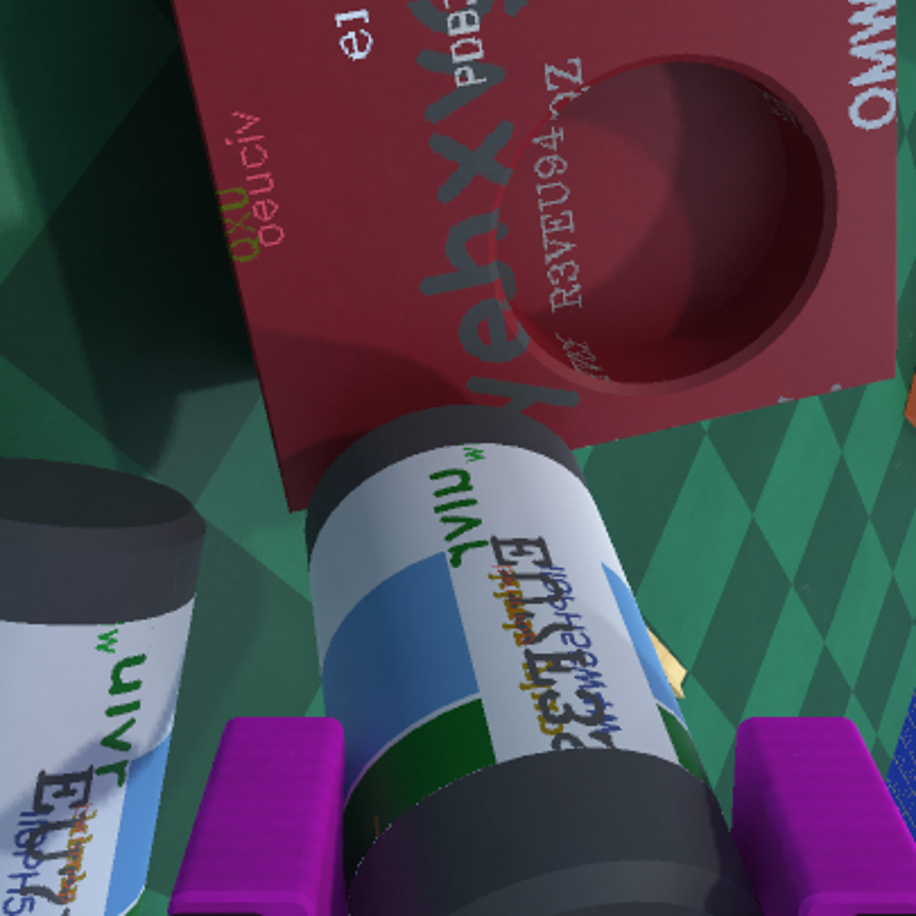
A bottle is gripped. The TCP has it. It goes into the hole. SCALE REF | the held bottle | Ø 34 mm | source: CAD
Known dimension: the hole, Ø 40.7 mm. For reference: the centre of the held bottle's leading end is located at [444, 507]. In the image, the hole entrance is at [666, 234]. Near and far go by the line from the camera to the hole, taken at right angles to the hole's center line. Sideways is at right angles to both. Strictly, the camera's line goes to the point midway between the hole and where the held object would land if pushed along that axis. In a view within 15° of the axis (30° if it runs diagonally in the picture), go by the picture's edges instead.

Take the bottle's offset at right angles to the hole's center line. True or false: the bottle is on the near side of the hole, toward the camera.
False
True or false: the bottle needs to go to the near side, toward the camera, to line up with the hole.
True
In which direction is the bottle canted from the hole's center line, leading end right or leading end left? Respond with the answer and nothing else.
right
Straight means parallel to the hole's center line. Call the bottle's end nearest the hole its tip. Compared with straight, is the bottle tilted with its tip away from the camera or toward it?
It's tilted with its tip toward the camera.
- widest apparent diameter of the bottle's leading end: 248 px
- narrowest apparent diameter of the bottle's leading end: 184 px
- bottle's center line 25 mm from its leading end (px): [486, 669]
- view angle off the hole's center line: 29 deg
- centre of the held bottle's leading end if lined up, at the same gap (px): [678, 246]
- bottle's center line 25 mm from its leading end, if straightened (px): [486, 642]
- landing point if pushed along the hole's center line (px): [438, 490]
